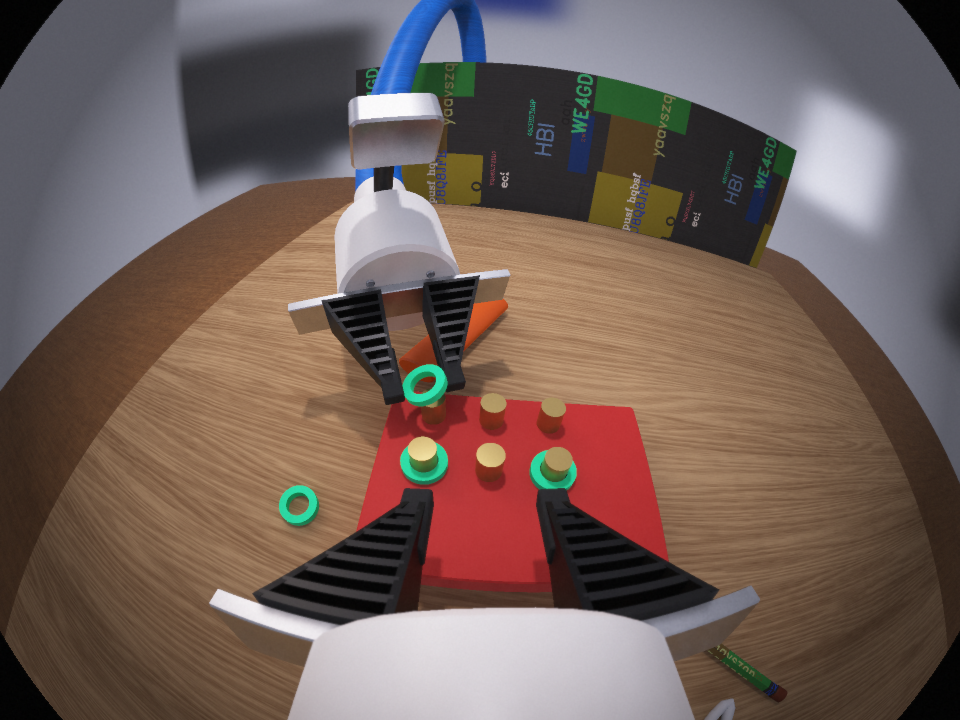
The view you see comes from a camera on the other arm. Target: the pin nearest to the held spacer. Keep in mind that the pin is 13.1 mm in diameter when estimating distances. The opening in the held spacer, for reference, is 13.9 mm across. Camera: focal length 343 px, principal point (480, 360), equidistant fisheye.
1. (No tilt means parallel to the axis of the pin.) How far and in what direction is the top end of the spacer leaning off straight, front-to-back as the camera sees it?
4° toward the camera
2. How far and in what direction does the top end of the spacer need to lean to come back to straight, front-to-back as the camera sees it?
4° away from the camera
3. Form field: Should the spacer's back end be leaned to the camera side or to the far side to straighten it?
The back end should be leaned 4° to the far side.
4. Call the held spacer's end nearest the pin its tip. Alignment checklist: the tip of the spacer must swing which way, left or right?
left
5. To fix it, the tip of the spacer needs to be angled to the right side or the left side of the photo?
It needs to be angled to the left side.
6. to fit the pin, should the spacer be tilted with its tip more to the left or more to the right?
left
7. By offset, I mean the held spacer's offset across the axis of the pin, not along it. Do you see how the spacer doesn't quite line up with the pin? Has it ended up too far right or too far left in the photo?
It's ended up too far left.
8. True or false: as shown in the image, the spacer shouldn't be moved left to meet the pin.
True
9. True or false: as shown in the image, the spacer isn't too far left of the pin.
False
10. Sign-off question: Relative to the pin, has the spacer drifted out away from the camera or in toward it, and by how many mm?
Out away from the camera, 1.5 mm
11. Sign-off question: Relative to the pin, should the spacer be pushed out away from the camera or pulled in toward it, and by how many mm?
In toward the camera, 1.5 mm
